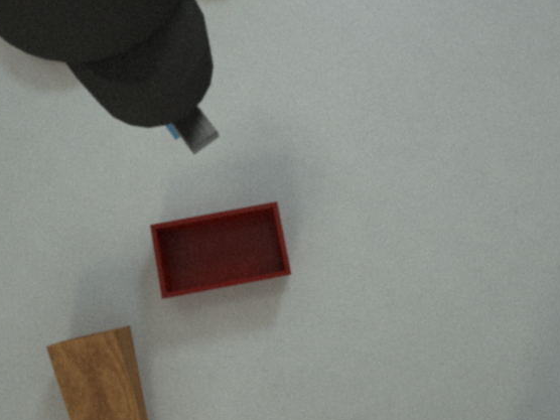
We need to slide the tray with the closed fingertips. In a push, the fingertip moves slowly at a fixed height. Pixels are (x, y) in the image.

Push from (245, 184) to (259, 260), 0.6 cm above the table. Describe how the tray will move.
It slides, and turns clockwise by about 40° (seen from above).
